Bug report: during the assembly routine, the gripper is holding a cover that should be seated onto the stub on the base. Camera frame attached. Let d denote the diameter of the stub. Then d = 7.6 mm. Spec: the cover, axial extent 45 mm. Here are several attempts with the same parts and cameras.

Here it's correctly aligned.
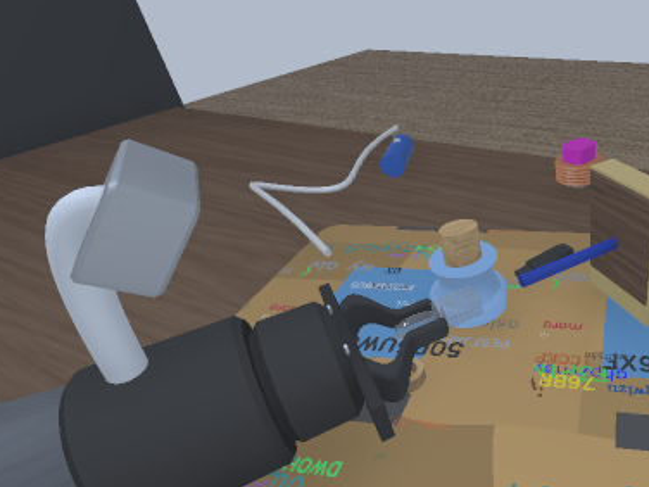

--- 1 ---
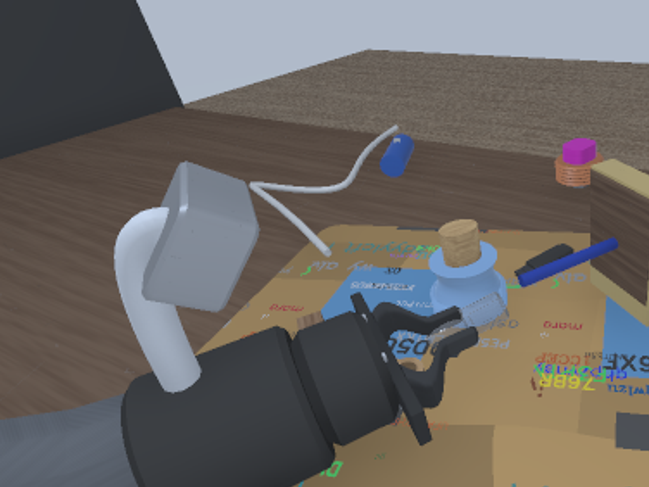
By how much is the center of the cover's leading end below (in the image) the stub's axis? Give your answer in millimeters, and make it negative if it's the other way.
+7.9

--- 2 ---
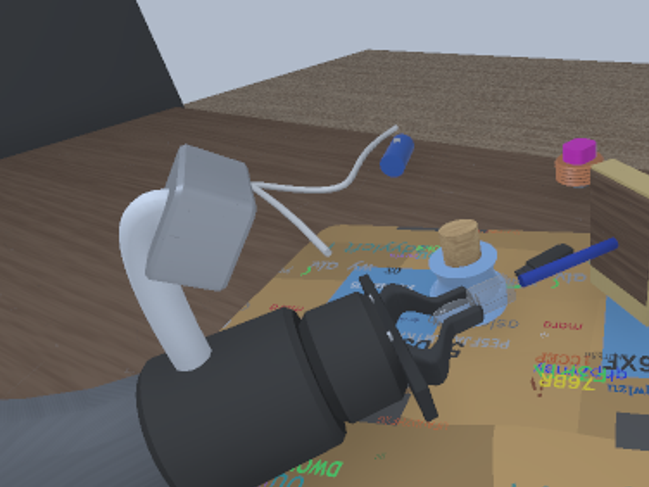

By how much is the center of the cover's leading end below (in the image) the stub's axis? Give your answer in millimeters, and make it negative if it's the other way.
+0.1

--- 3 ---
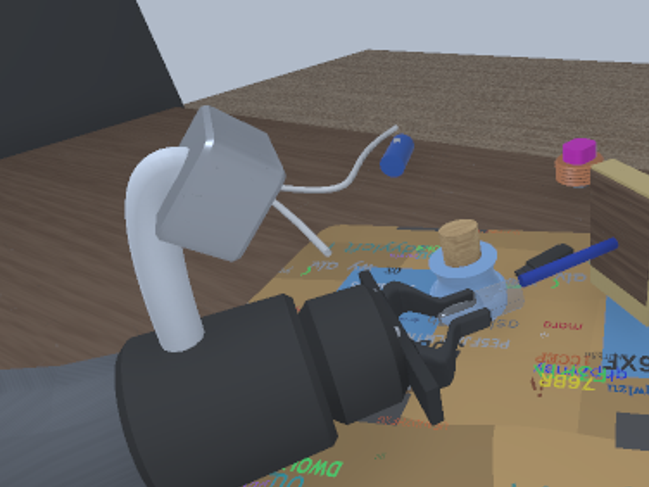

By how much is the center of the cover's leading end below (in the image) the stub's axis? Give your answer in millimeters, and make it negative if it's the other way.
+4.9

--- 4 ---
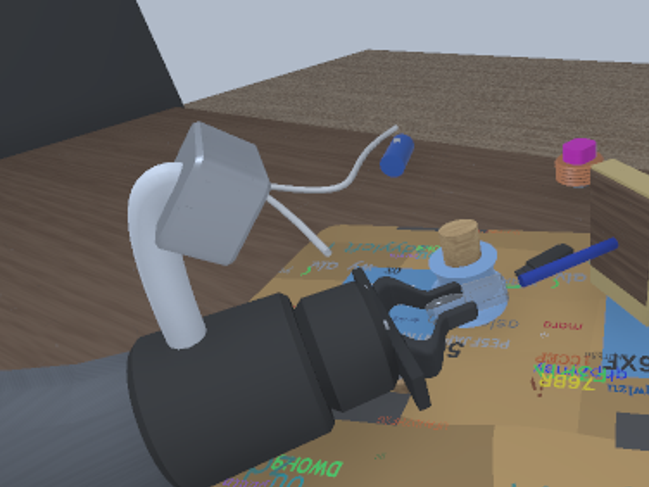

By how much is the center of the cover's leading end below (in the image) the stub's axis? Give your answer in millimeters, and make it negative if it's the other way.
-0.8
